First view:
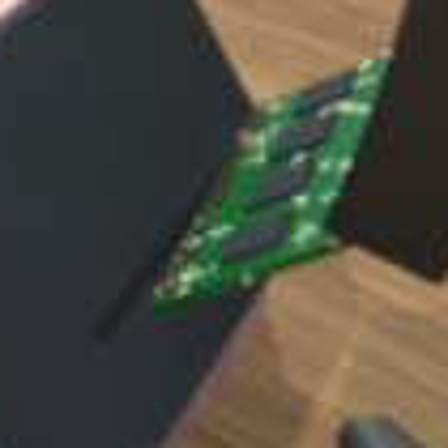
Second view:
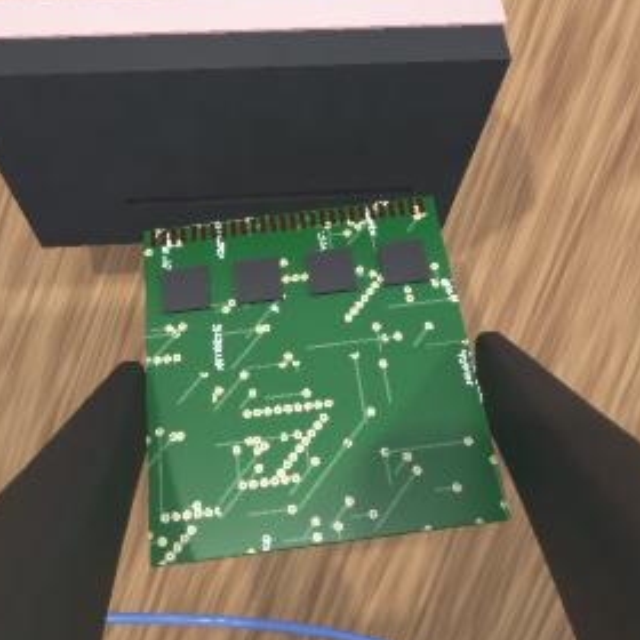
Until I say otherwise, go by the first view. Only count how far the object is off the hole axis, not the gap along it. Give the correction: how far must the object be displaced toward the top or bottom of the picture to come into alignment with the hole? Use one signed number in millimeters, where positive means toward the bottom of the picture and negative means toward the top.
+3.2 mm

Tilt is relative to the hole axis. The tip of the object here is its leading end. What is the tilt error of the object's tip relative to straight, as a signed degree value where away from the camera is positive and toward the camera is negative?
-2°

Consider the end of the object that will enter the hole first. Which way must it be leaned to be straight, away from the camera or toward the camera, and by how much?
Away from the camera, 2°

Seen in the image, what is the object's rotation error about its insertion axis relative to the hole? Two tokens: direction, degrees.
anticlockwise 4

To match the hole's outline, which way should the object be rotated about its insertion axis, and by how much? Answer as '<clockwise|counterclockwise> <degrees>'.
clockwise 4

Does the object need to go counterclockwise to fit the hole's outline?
No

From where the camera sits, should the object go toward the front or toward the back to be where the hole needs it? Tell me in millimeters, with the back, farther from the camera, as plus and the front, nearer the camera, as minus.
-1.7 mm

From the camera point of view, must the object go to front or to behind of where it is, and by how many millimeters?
To front, 1.7 mm
